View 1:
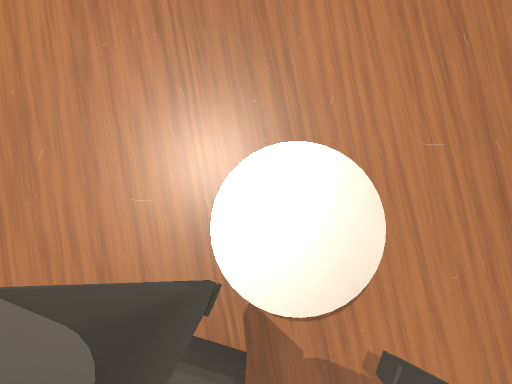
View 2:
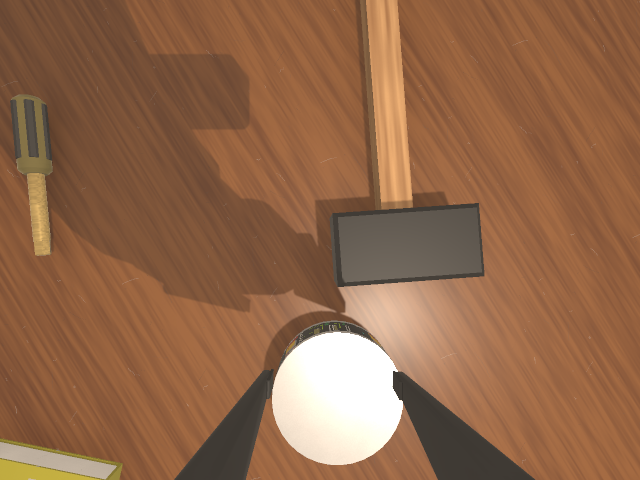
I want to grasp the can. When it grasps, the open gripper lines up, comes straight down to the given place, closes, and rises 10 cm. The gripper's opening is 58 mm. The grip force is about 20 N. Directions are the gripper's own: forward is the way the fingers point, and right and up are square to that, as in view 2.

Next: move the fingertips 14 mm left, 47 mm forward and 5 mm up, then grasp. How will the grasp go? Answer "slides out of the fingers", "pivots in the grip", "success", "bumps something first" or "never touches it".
never touches it
